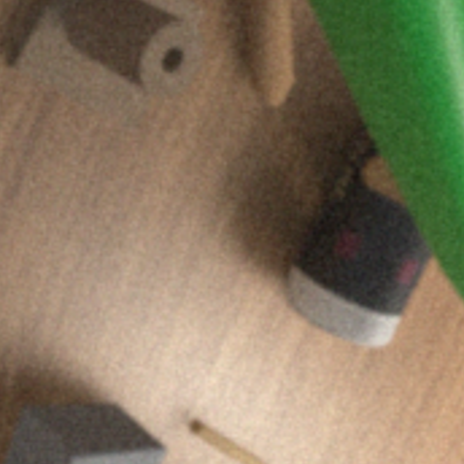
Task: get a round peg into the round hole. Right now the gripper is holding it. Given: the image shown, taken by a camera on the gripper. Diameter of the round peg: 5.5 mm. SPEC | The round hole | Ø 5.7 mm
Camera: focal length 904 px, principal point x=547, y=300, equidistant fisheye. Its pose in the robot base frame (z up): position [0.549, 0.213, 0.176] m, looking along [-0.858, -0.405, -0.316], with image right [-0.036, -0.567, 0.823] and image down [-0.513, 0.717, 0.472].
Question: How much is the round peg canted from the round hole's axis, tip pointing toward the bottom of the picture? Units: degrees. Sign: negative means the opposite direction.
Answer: 0
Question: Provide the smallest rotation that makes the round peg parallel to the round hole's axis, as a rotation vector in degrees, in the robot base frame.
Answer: [0, 0, 0]
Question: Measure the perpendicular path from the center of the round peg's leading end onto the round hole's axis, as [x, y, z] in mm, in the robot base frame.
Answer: [0.0, 0.0, 0.0]
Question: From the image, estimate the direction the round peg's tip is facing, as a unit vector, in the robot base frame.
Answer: [0.00, 0.00, -1.00]
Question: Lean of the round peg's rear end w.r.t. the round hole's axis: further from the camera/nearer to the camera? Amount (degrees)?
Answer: Unclear from this view: somewhere between 20° nearer and 16° further. I'd look again from closer, or from another side.
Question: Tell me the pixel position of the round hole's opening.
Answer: x=173, y=60
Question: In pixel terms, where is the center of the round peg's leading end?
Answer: x=367, y=166
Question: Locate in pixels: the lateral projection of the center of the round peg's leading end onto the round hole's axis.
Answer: x=367, y=166
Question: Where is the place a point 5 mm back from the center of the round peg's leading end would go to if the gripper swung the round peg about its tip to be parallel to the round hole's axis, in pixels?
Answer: x=389, y=178
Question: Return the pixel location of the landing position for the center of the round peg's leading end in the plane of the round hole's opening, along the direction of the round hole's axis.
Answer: x=173, y=60
